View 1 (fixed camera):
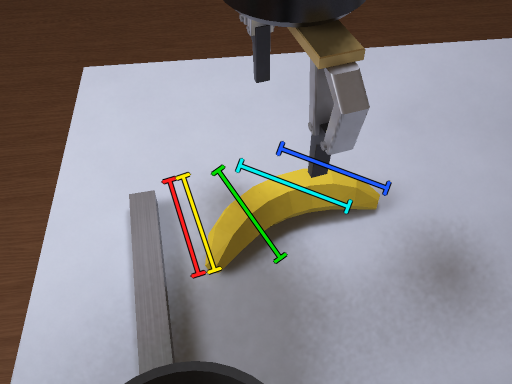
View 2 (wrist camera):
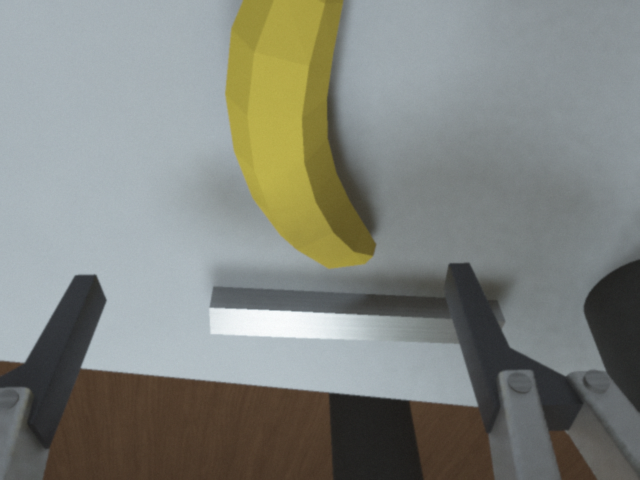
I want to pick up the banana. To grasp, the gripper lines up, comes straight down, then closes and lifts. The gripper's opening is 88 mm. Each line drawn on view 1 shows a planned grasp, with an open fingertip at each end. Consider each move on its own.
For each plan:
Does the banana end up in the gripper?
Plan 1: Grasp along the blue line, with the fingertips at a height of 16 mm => No
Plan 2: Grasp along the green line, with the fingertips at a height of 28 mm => No
